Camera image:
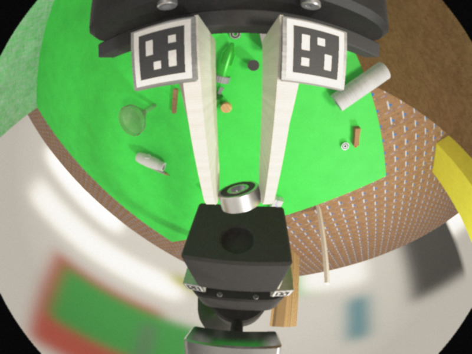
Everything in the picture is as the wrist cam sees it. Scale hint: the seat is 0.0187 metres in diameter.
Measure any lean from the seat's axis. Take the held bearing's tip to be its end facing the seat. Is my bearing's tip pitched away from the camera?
No.

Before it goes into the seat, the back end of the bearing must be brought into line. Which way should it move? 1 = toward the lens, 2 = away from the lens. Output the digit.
1

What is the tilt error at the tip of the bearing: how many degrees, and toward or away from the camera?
17° toward the camera

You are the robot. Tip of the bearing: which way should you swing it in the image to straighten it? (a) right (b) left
b

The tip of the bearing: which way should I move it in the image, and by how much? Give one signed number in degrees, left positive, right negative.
13°

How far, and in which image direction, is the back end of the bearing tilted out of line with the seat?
13° to the left

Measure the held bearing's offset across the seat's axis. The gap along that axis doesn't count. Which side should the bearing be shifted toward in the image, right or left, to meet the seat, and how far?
Left, 2 mm

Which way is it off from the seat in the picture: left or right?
Right
